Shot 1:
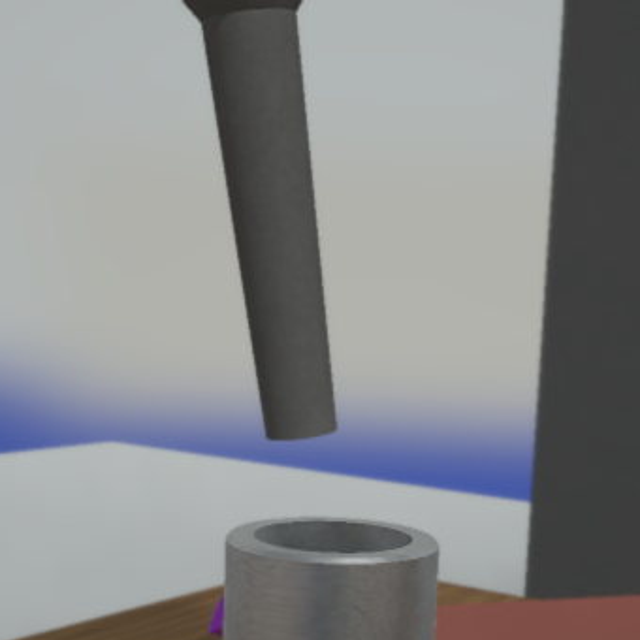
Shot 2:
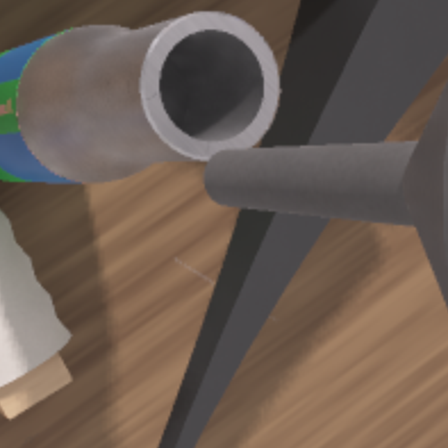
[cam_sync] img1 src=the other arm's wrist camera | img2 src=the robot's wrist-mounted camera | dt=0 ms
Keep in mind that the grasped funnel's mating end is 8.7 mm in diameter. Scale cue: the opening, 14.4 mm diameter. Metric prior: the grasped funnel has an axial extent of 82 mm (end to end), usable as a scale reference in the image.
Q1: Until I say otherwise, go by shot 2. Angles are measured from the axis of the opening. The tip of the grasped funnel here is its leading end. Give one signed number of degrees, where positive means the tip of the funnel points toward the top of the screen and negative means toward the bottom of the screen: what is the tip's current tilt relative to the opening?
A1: 2
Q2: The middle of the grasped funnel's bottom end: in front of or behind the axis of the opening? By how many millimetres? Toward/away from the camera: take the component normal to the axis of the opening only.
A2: in front, 2.0 mm
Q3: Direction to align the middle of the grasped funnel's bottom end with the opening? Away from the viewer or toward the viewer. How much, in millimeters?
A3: away, 2.0 mm
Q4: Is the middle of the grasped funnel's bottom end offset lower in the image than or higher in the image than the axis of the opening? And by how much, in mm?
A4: lower, 11.6 mm
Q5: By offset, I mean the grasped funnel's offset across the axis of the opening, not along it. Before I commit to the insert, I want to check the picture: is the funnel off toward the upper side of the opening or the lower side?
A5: It's off toward the lower side in the picture.
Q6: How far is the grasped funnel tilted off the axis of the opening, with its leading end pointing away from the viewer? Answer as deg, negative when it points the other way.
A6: -9
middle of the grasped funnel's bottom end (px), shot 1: (301, 433)
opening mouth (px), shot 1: (333, 536)
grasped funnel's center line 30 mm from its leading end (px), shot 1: (260, 113)
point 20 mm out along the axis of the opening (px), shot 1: (341, 311)
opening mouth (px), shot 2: (212, 85)
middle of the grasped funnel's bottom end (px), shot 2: (228, 177)
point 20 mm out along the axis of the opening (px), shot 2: (278, 75)
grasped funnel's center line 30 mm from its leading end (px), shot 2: (384, 182)
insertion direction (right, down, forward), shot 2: [-0.24, 0.00, 0.97]
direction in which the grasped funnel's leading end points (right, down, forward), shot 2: [-0.39, -0.02, 0.92]
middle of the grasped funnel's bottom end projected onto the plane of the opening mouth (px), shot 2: (204, 177)
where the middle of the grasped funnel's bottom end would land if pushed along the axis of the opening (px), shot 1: (298, 512)
